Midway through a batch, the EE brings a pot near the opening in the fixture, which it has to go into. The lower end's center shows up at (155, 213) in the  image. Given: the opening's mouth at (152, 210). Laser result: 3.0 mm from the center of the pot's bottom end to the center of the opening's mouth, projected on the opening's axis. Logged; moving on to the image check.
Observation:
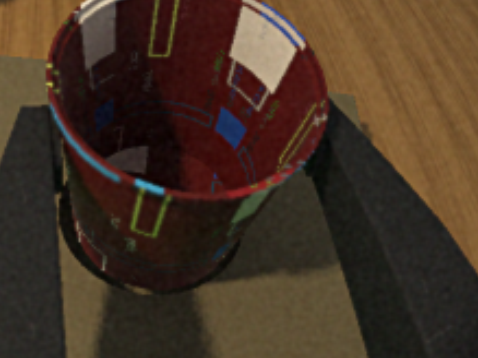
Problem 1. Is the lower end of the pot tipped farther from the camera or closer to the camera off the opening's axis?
farther
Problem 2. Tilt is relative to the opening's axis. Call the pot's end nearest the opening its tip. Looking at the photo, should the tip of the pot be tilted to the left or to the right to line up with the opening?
To the right.
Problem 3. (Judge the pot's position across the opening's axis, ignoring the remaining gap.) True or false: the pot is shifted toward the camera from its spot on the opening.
True
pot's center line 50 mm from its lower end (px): (180, 114)
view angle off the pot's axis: 29°
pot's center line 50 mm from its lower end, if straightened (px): (178, 96)
